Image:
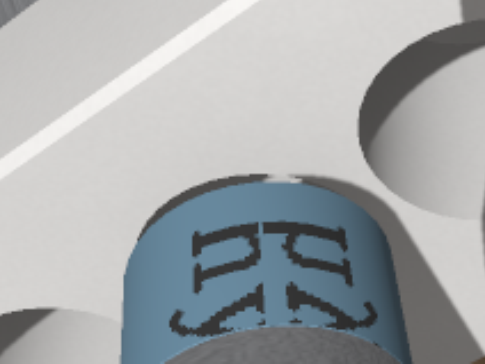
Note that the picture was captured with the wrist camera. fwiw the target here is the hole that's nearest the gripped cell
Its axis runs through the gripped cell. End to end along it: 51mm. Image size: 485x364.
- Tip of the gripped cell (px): (259, 274)
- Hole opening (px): (261, 265)
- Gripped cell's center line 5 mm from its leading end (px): (262, 318)
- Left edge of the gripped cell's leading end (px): (124, 281)
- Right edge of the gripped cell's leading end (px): (390, 268)
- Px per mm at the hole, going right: 9.4
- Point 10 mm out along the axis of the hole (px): (256, 348)

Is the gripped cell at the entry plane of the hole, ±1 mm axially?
No
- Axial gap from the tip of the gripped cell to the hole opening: 7.8 mm
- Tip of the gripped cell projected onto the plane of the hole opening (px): (262, 212)

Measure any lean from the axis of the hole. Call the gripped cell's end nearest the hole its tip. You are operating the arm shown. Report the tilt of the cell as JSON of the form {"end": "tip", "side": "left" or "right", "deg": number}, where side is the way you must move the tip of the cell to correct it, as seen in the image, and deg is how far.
{"end": "tip", "side": "right", "deg": 6}

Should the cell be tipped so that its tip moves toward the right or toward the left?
Its tip should move toward the right.

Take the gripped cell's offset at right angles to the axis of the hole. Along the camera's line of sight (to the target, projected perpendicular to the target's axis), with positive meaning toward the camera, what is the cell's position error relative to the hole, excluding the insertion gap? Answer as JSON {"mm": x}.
{"mm": 8.0}

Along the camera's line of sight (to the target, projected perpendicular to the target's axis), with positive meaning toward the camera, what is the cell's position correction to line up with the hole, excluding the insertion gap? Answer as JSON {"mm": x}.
{"mm": -8.0}
